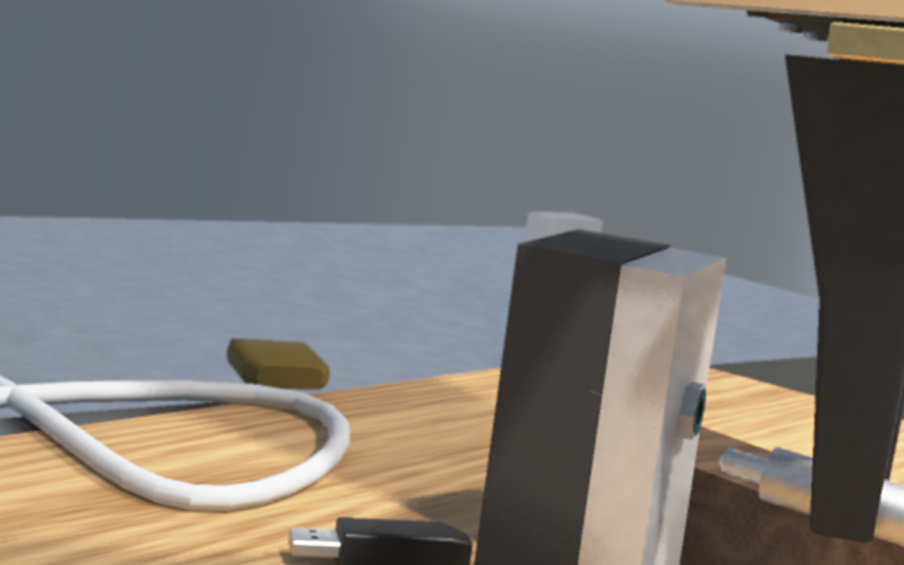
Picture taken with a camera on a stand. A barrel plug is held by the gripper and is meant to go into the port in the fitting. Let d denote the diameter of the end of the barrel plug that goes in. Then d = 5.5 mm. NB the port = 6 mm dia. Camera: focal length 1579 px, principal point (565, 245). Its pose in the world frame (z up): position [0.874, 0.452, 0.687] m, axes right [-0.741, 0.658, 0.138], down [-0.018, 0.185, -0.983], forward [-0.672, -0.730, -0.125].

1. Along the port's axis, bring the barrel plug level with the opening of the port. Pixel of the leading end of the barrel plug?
(690, 452)
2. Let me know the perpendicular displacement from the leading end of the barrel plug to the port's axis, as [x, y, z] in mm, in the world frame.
[-2.9, -1.7, 8.2]
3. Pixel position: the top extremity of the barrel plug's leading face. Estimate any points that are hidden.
(725, 450)
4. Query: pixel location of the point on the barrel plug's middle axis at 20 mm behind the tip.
(810, 486)
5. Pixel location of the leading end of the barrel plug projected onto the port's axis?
(732, 418)
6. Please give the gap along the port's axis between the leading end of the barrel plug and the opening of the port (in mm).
7.2 mm
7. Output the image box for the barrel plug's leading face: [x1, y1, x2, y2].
[719, 450, 727, 467]
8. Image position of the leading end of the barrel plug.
(723, 458)
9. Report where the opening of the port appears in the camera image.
(699, 412)
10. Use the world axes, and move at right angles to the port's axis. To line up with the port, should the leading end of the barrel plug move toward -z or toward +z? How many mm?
+z, 8.2 mm
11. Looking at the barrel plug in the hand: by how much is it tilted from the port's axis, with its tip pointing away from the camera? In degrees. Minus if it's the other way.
11
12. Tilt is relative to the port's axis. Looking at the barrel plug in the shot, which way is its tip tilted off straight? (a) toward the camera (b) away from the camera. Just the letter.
b
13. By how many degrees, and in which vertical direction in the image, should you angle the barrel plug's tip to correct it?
5° down
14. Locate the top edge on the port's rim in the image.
(702, 398)
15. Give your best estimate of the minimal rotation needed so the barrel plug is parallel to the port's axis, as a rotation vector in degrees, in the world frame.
[2, 1, 11]
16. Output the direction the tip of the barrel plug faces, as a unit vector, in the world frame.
[0.34, -0.94, 0.05]
